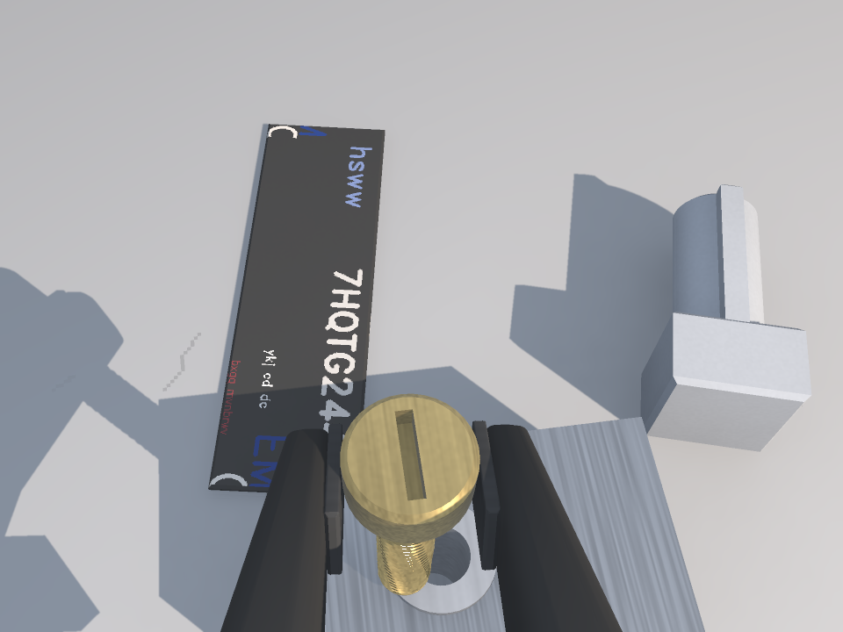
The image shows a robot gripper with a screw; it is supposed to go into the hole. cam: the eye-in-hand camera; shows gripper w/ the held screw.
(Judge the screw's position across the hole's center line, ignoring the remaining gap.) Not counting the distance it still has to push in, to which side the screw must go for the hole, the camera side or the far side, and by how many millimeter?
To the far side, 3.3 mm.

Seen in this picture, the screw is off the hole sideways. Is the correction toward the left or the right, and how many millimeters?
Toward the right, 5.2 mm
